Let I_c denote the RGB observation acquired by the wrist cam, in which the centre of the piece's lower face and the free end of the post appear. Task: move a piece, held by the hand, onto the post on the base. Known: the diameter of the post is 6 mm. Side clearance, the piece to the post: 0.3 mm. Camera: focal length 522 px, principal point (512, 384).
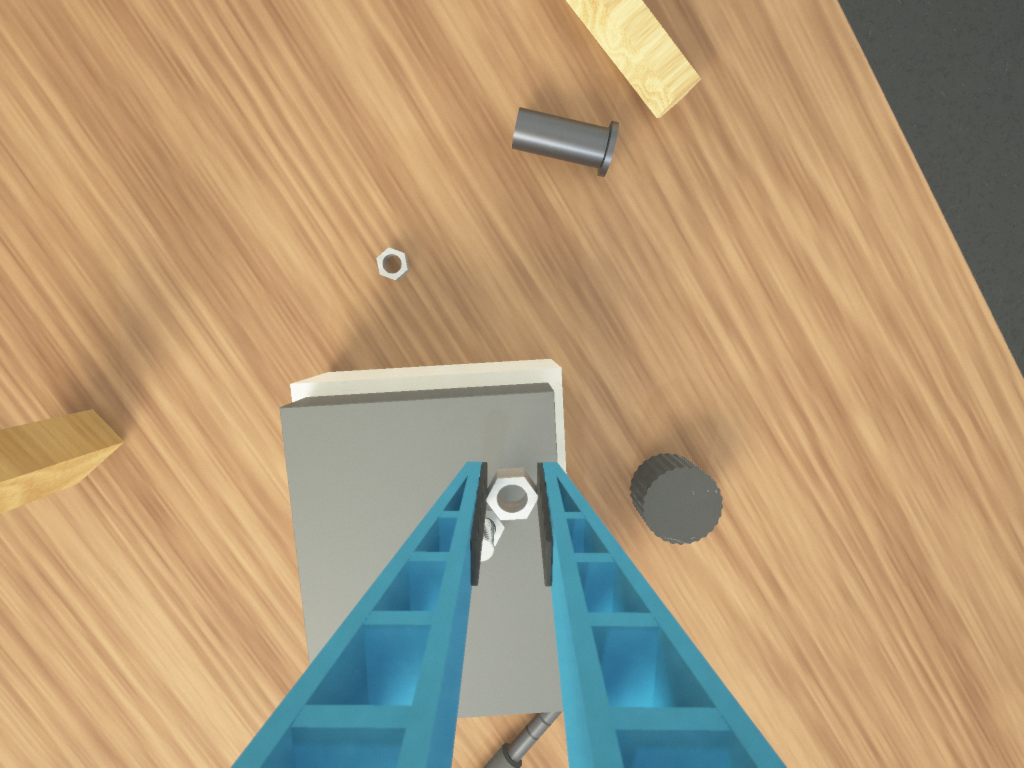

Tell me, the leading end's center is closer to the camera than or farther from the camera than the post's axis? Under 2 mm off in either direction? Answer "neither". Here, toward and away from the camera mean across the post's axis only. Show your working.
Leading end at (511, 487), post at (481, 550)
Gap along the axis ≈ 6.7 mm
Pushed straight on, it lands at (511, 478)
Its miss has a component of 72.3 px closer to the camera
Scale that way ≈ 4.1 px/mm
Offset = 72.3 / 4.1 = 17.6 mm
=> closer
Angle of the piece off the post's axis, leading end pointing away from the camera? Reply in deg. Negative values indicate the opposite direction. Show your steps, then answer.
If it were straight, the piece would be seen about 19° from end-on
It's seen about 26° from end-on
Its tail end leans 26 - 19 = 7° farther from the camera, so its leading end points closer to the camera
=> -7
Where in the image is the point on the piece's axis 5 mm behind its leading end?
(512, 498)
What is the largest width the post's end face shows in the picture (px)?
24 px
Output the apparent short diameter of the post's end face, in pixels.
23 px
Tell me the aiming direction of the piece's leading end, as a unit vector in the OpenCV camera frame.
[-0.02, -0.25, 0.97]
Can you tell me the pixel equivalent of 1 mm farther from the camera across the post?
4.0
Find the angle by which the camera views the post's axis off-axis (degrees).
25°
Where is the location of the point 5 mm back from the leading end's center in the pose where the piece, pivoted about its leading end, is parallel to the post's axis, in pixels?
(512, 495)
